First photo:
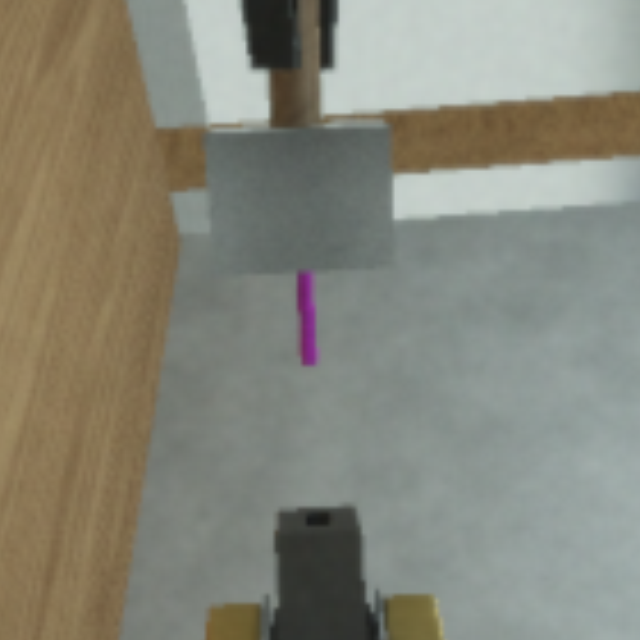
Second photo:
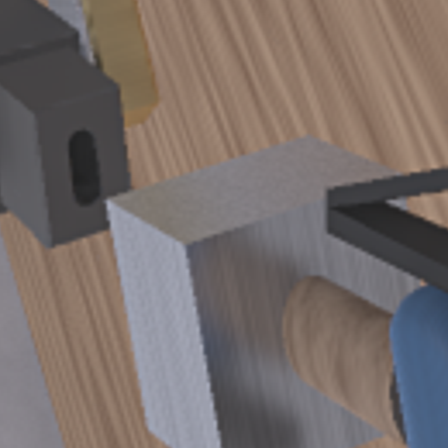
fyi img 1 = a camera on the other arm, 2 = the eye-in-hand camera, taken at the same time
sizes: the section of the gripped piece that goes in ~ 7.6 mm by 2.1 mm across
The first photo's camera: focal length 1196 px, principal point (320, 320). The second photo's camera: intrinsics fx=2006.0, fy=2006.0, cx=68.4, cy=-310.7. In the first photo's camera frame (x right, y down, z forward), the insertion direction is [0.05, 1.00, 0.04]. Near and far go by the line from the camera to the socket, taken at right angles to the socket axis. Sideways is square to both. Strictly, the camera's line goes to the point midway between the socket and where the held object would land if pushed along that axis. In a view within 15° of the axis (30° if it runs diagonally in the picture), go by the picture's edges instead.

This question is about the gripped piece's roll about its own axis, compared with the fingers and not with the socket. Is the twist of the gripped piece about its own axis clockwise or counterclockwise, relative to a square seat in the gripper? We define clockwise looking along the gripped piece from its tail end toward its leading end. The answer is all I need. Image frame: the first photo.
Counterclockwise
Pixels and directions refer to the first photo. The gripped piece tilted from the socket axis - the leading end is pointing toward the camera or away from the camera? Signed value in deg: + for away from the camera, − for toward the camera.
9
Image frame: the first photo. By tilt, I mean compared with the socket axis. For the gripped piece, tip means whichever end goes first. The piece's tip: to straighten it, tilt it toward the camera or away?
Toward, by 9°.
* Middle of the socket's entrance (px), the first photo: (317, 519)
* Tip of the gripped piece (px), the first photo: (308, 359)
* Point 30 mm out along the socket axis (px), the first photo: (305, 285)
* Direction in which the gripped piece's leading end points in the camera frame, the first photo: [0.05, 0.98, 0.19]
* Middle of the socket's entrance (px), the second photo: (85, 168)
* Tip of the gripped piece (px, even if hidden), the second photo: (170, 244)
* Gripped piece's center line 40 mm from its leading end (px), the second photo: (382, 369)
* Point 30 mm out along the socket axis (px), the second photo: (214, 281)
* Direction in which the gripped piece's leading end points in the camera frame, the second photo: [-0.38, 0.00, 0.93]
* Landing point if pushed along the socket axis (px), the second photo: (85, 170)
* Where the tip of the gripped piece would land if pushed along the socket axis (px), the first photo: (317, 518)
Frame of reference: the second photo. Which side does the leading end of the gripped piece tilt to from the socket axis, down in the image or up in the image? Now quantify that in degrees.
Down, 5°
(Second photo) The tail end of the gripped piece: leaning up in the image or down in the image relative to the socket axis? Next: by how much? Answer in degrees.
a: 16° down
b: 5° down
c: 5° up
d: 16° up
c
